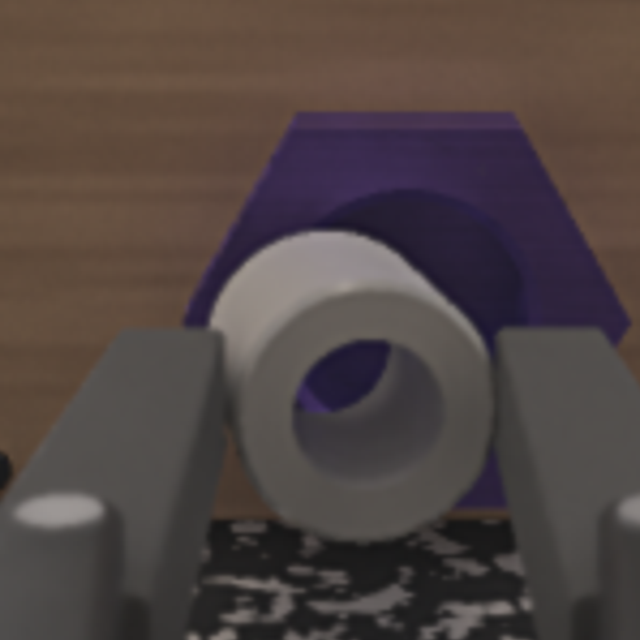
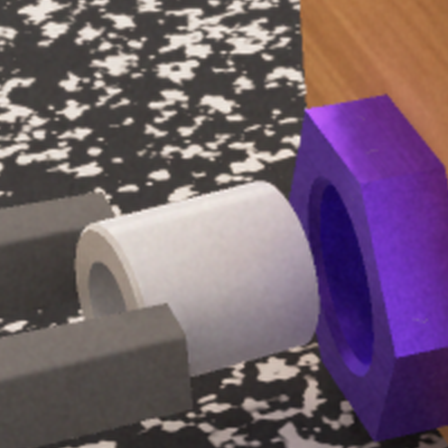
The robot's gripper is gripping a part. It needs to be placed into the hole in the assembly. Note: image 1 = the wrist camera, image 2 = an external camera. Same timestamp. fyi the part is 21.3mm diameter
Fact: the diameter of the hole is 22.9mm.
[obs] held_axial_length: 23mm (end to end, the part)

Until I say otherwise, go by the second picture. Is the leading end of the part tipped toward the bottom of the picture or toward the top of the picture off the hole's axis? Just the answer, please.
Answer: up

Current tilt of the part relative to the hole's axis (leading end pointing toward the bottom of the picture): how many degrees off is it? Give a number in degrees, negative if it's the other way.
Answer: -3

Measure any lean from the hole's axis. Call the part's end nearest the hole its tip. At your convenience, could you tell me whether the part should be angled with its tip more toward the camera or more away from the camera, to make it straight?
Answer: Toward

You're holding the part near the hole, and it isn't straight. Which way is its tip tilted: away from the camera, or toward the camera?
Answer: away
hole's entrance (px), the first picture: (406, 322)
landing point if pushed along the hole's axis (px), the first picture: (325, 332)
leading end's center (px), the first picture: (324, 347)

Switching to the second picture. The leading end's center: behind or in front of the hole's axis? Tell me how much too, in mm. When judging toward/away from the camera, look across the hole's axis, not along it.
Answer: 7 mm behind

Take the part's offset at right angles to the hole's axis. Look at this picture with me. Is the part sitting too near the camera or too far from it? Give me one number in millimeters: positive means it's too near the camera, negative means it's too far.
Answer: -7 mm
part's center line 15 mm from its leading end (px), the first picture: (351, 388)

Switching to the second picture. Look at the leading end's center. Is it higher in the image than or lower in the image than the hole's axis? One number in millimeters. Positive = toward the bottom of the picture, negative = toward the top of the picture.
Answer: -3
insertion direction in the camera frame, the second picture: [0.93, -0.21, 0.30]
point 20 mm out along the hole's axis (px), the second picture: (183, 309)
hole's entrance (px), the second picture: (340, 276)
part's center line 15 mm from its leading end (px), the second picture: (169, 293)
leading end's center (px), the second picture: (279, 263)
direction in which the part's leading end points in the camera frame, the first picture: [-0.17, -0.16, 0.97]
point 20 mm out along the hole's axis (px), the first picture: (412, 383)
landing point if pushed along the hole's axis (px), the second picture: (321, 255)

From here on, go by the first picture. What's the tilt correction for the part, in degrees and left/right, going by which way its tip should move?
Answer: 10° right

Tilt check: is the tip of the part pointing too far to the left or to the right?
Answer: left
